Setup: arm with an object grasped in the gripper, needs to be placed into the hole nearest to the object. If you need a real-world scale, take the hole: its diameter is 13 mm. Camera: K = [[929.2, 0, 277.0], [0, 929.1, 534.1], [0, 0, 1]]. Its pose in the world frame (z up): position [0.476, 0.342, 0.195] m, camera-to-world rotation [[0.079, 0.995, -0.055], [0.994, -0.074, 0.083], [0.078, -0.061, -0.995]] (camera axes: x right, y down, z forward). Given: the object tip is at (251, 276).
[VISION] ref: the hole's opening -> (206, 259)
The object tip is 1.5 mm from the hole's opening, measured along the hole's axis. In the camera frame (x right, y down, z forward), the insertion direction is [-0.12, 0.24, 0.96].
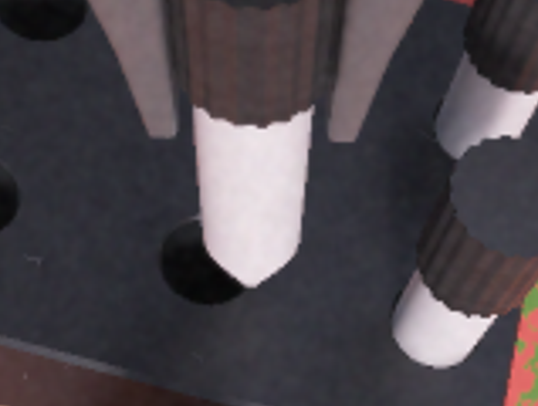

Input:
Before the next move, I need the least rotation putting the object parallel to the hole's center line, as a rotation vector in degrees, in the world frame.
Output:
[-5, 1, -1]
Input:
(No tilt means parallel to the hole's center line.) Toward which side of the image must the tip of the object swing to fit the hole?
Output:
Left
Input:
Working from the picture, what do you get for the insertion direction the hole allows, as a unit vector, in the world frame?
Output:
[0.17, -0.06, -0.98]
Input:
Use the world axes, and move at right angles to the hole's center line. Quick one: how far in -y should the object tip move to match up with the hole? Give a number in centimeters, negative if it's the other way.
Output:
0.57
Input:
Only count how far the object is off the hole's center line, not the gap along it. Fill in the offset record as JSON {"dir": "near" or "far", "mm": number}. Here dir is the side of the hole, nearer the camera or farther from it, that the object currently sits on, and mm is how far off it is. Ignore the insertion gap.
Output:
{"dir": "near", "mm": 2.3}
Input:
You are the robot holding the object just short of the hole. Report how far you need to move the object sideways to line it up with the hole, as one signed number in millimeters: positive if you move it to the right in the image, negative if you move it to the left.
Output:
-6.3 mm
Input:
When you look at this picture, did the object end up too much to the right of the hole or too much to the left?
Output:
right
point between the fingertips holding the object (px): (252, 98)
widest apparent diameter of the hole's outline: 94 px
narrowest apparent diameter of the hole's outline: 83 px
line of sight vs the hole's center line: 30.2°
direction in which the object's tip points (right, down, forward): [-0.03, 0.24, 0.97]
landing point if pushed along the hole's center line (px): (250, 281)
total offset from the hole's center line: 0.67 cm
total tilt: 5.1°
